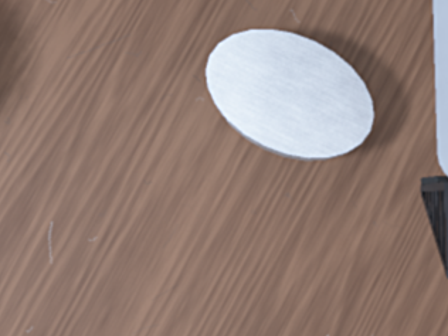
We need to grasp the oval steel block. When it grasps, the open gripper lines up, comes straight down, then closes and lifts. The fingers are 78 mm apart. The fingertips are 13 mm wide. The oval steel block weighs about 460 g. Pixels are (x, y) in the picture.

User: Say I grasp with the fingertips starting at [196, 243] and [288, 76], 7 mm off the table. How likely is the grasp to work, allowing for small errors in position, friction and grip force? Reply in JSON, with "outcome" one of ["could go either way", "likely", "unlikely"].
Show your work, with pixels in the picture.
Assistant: Way in: a finger hits the oval steel block at [306, 73].
Answer: {"outcome": "unlikely"}
